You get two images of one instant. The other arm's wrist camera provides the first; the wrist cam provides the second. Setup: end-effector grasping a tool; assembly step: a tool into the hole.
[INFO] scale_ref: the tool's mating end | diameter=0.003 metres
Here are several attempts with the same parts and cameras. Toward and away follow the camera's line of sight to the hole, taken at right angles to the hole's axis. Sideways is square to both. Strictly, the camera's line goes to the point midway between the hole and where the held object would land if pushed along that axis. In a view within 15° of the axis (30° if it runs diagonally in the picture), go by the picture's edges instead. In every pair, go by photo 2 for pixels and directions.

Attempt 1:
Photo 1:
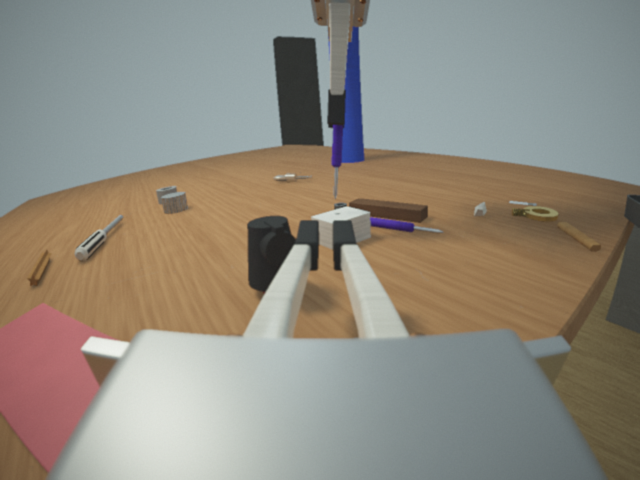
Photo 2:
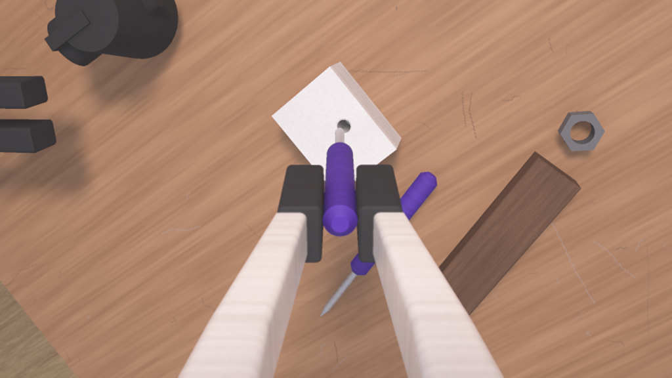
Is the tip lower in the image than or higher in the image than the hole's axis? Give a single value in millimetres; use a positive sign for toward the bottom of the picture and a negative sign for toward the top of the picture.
-1.4
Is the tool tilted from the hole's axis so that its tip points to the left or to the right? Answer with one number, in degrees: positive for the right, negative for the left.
-10
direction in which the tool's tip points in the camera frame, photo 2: [0.00, -0.37, 0.93]
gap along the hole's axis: 10.6 mm

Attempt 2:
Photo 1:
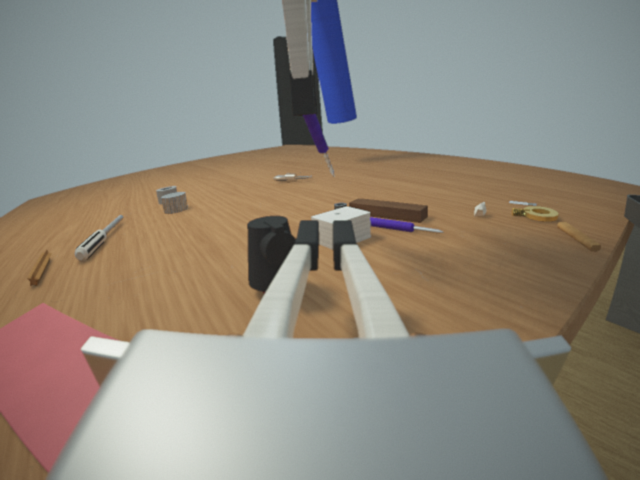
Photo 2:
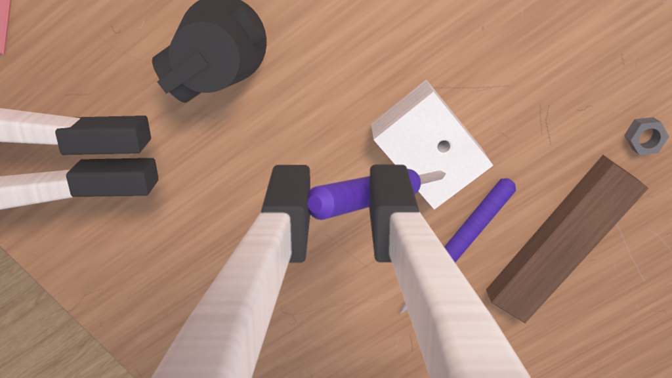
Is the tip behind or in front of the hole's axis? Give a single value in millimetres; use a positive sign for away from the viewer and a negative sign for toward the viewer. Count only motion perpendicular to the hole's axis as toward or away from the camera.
-2.4
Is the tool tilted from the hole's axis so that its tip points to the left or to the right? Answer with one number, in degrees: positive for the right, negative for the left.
22
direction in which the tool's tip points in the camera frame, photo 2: [0.53, -0.11, 0.84]
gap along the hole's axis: 29.7 mm
